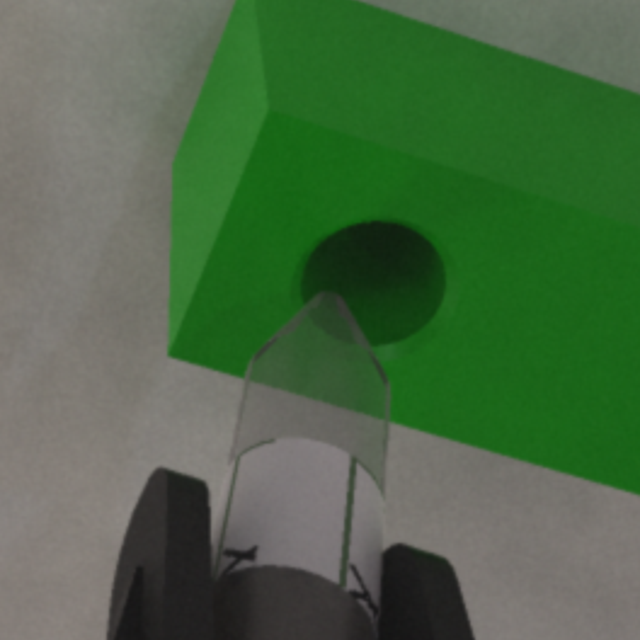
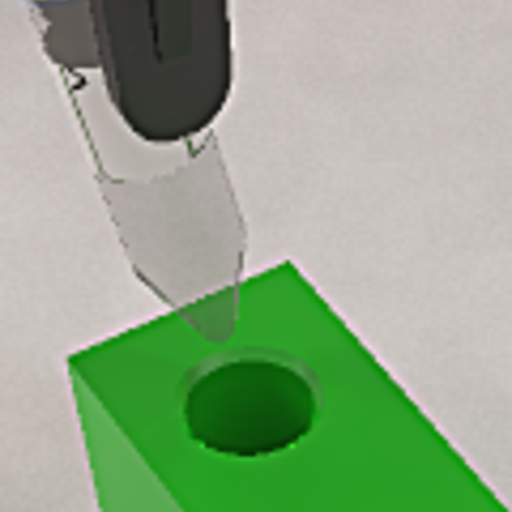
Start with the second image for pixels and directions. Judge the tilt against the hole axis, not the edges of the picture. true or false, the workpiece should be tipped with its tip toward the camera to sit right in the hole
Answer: false

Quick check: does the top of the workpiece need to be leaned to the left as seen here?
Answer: No.

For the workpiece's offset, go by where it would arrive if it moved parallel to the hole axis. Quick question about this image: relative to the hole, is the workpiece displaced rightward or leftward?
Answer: It's displaced leftward.

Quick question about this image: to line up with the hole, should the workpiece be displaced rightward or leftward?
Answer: It should be displaced rightward.

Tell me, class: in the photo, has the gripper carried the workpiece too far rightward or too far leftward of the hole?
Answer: It has carried it too far leftward.

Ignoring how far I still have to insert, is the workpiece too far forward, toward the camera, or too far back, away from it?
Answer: It's too far back.

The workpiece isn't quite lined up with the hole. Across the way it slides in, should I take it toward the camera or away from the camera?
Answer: toward
